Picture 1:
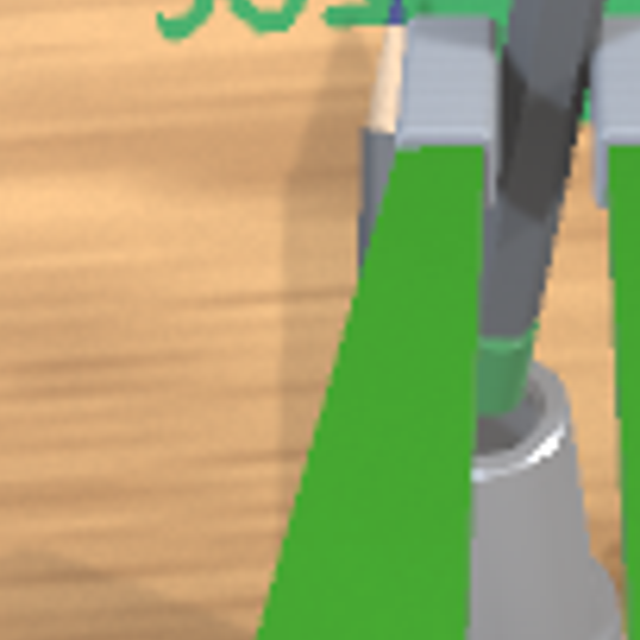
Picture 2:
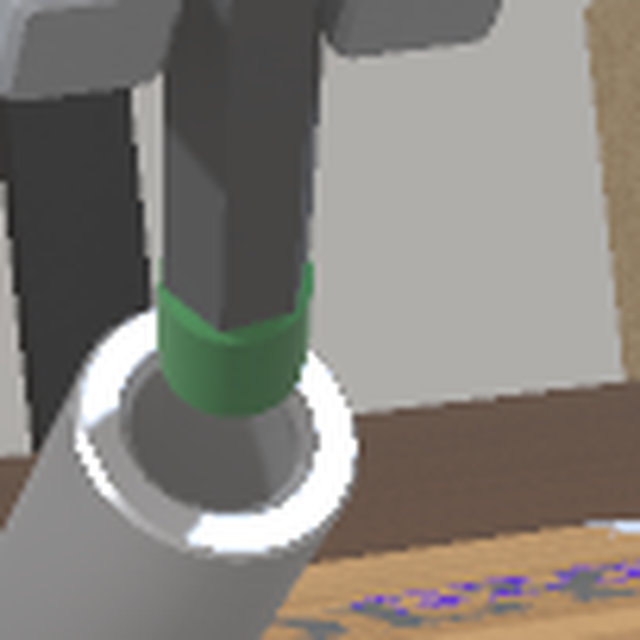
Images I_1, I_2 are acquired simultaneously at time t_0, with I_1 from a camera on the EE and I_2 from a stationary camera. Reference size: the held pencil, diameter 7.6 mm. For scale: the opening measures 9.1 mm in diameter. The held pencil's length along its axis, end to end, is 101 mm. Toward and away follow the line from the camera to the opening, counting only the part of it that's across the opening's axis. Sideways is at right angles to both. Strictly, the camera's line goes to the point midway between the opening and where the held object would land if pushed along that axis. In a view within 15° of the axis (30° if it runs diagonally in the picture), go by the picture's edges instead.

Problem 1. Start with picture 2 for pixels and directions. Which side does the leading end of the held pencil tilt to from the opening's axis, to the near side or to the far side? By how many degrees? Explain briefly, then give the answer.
Leading end at [232, 360]
30 mm back along its center line: [243, 56]
If it were straight, that would be at [412, 27]
The difference has a component of 90.0 px to the near side
At about 17.28 px/mm, that's 90.0 / 17.28 = 5.2 mm
Its tail end leans asin(5.2 / 30) = 10° that way, so its leading end points to the far side
Answer: far side, 10°
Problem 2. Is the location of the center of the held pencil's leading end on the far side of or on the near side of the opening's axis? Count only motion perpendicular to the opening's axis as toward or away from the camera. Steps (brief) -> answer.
Picture 2: leading end at [232, 360], opening at [218, 425]
Picture 1: leading end at [482, 392], opening at [488, 410]
Let g be the gap along the axis, d the offset away from picture 2's camera, and s the offset to the right in picture 2
s ≈ -1.0 mm
In picture 2 it looks 3.3 mm out along the axis: 0.56 g + 0.83 d = 3.3
In picture 1 it looks 1.7 mm out along the axis: 0.69 g - 0.49 d + 0.54 s = 1.7
Solving: g = 4.1 mm, d = 1.2 mm
Answer: far side
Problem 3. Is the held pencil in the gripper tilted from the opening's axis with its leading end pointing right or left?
right
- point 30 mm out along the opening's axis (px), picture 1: [444, 162]
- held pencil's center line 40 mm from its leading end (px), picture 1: [551, 39]
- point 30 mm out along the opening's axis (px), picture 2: [394, 106]
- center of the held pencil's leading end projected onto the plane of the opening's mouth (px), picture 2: [211, 399]
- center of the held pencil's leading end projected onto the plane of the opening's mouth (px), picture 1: [487, 423]
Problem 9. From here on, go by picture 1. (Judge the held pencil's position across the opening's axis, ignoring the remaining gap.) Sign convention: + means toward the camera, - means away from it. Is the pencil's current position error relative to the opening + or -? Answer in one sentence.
The error is +.
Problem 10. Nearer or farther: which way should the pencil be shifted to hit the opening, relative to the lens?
Farther
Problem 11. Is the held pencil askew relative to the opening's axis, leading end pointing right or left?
left
